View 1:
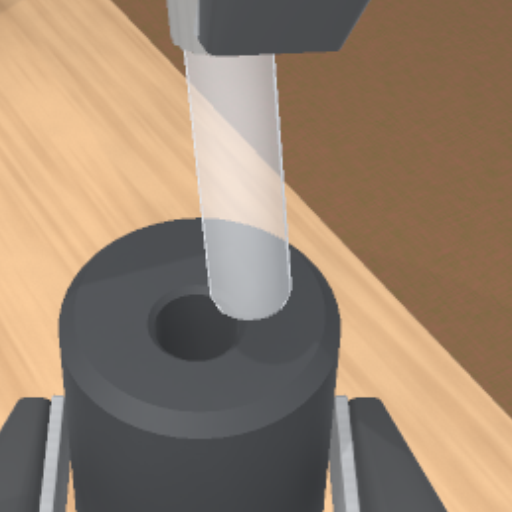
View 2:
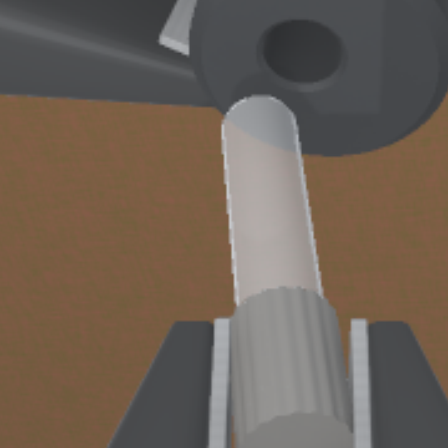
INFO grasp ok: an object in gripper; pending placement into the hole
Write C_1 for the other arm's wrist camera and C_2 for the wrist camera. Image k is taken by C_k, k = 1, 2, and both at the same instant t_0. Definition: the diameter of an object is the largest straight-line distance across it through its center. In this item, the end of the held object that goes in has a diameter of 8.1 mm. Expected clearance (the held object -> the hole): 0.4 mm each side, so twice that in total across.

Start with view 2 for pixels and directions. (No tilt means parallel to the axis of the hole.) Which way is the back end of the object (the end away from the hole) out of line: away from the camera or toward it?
Toward it
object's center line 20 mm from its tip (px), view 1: [235, 117]
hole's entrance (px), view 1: [196, 322]
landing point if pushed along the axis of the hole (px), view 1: [249, 340]

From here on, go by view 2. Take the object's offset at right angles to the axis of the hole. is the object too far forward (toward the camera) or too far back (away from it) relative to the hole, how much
too far back, 5 mm
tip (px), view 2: [258, 122]
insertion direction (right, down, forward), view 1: [0.00, 0.84, 0.55]

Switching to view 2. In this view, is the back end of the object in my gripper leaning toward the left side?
No

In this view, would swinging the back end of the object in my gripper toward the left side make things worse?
No
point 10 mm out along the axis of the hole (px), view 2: [292, 116]
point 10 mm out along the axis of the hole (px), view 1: [196, 252]
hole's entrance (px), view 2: [301, 55]
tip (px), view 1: [251, 296]
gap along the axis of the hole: 6 mm
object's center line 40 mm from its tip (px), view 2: [295, 430]
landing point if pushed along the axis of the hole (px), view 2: [265, 83]
